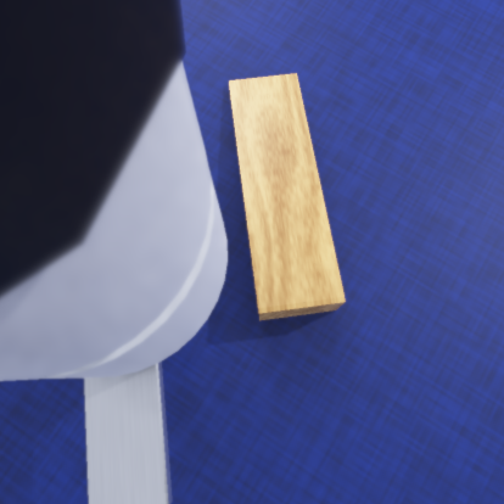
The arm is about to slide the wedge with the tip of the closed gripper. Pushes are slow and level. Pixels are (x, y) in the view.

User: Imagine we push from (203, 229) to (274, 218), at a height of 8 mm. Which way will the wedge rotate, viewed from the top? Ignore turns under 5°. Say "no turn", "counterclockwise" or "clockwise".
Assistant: no turn
